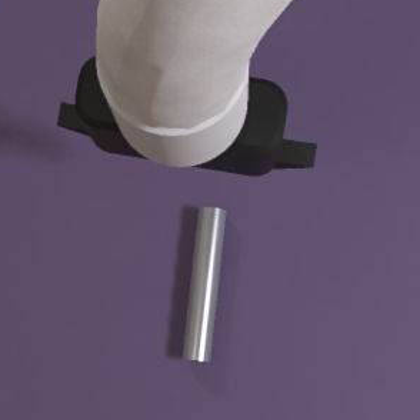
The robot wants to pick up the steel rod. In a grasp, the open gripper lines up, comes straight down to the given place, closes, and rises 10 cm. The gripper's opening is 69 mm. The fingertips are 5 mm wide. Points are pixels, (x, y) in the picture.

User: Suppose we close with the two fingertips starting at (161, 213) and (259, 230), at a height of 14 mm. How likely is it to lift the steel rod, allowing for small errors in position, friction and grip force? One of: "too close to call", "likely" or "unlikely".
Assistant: too close to call
